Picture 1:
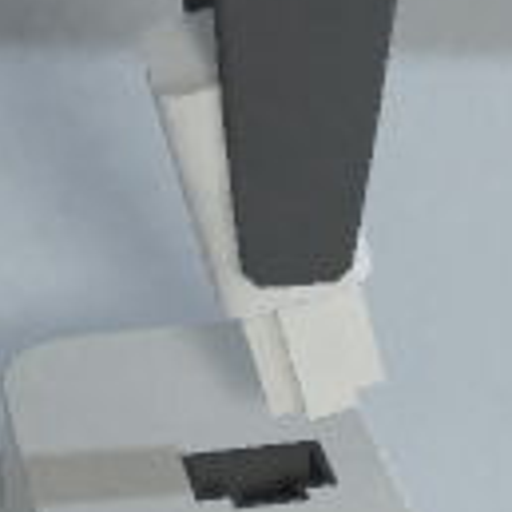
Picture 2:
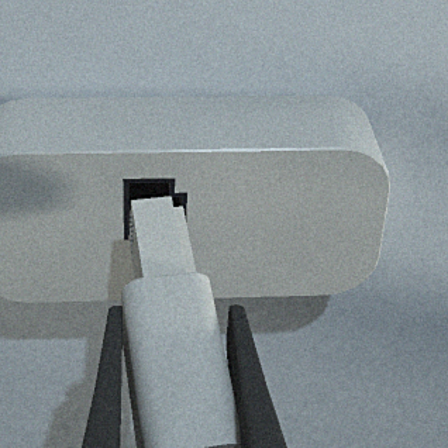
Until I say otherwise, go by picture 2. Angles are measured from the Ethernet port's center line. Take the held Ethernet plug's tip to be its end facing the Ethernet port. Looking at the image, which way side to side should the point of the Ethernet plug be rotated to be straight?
Right
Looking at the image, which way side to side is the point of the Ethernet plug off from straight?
Left
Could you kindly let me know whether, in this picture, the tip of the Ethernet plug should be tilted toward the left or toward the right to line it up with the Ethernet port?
The tip should be tilted toward the right.
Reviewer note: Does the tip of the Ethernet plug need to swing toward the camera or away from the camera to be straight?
The tip needs to swing 15.8° away from the camera.
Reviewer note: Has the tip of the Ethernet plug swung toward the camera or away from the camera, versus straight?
The tip has swung 15.8° toward the camera.
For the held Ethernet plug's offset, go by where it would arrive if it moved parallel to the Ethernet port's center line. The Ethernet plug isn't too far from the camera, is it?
No, it isn't.
